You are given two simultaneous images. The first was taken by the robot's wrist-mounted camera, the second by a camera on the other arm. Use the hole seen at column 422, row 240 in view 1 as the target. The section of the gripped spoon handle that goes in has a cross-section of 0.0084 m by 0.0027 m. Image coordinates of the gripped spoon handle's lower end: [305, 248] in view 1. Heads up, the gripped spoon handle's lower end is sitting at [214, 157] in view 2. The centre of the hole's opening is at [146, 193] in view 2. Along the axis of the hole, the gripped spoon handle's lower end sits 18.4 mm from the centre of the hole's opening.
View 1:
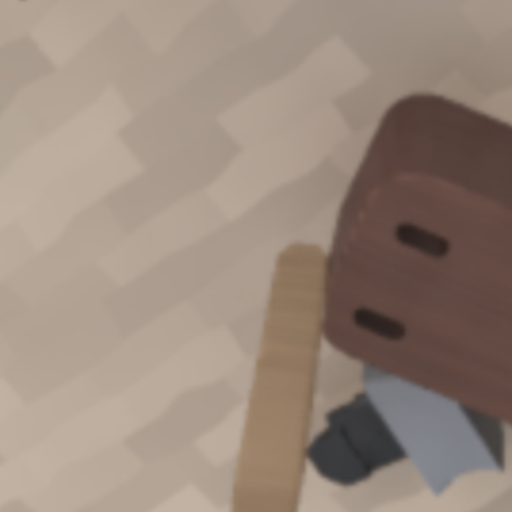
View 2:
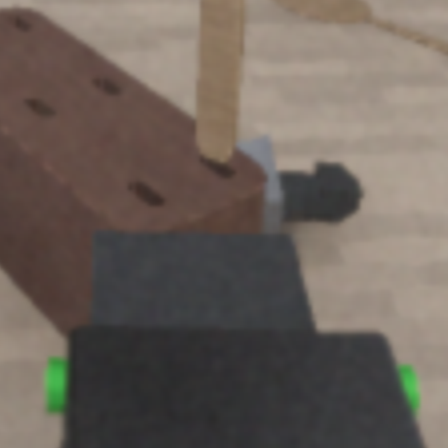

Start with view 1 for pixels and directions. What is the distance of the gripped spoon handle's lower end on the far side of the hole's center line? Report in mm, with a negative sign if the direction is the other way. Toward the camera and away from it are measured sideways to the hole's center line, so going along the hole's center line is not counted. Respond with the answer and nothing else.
-4.0

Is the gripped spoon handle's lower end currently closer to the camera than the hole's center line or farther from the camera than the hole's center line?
closer

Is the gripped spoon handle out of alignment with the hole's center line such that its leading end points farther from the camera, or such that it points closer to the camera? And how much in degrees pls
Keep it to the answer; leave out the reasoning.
3 degrees closer

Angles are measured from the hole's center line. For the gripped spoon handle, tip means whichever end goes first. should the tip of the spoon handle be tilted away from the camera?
yes

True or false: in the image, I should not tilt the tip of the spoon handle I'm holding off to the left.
True

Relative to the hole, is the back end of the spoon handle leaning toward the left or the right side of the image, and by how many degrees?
Toward the right side, 2 degrees

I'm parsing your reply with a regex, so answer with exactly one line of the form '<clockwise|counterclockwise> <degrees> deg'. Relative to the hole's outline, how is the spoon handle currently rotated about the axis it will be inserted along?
counterclockwise 18 deg

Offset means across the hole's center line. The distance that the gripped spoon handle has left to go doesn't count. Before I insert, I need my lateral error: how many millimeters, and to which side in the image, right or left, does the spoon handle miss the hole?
18.2 mm, left
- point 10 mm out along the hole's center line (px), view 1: [419, 266]
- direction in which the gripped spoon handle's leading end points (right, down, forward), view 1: [0.18, -0.46, 0.87]
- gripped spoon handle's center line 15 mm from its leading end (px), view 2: [218, 80]
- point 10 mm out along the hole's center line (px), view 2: [147, 150]
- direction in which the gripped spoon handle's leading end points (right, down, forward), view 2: [-0.02, 0.94, 0.35]
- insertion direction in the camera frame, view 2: [-0.01, 0.91, 0.41]
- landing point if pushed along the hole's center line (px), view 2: [209, 241]
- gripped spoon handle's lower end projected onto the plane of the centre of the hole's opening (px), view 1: [318, 200]

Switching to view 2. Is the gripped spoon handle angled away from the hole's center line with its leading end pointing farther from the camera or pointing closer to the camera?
closer

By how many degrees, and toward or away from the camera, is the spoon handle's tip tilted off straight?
4 degrees, toward the camera.
